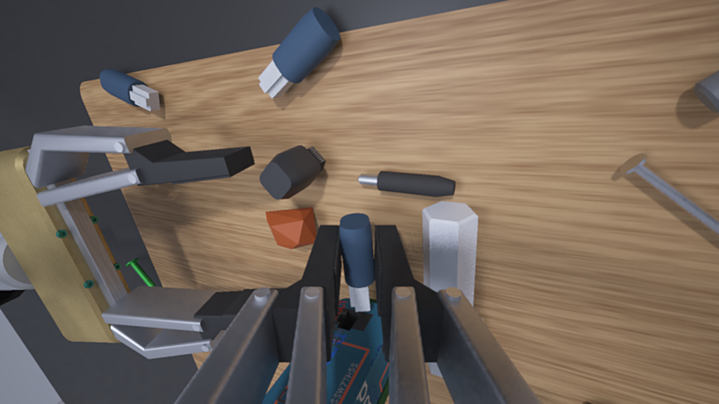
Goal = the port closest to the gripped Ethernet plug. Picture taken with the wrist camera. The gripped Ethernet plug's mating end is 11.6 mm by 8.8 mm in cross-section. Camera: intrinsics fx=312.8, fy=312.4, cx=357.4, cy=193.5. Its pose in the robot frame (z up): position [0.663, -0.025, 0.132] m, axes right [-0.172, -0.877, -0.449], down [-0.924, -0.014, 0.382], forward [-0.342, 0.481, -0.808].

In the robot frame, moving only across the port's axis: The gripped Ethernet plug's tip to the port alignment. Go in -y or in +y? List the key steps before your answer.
Move right ≈ -8.0 mm, along [0.00, -0.81, -0.59]
Move away from the camera ≈ -1.2 mm, along [0.00, 0.59, -0.81]
y: -8.0 × -0.81 + -1.2 × 0.59 = 5.8 mm
So: +y

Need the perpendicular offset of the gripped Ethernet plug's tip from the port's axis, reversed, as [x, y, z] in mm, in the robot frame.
[0.0, 5.8, 5.7]

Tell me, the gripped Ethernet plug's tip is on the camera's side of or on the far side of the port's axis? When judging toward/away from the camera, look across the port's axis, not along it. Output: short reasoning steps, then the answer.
Tip at (362, 302), port at (349, 319)
Gap along the axis ≈ 6.7 mm
Pushed straight in, it lands at (365, 314)
Its miss has a component of 1.8 px away from the camera
Scale that way ≈ 1.46 px/mm
Offset = 1.8 / 1.46 = 1.2 mm
So: far side

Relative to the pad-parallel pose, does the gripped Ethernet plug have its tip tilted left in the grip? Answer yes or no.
no

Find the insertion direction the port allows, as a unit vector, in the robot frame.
[-1.00, 0.00, 0.00]

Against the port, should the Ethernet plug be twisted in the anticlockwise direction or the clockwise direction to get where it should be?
clockwise

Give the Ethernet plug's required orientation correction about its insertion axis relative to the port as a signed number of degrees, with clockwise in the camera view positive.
27°

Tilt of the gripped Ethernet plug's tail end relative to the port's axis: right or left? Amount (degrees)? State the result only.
right, 5 deg

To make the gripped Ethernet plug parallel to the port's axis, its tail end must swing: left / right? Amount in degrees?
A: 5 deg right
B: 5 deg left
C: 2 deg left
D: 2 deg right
B

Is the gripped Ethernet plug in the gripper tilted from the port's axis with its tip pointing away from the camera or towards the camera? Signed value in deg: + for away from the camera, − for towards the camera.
2

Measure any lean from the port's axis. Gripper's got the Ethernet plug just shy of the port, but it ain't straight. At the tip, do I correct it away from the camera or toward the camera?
Toward

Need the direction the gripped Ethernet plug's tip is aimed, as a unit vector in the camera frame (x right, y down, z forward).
[0.09, 0.92, 0.37]

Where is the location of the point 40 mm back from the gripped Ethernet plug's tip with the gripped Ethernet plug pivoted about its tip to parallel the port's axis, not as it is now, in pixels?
(347, 228)

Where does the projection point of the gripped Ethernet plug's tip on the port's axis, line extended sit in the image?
(346, 308)
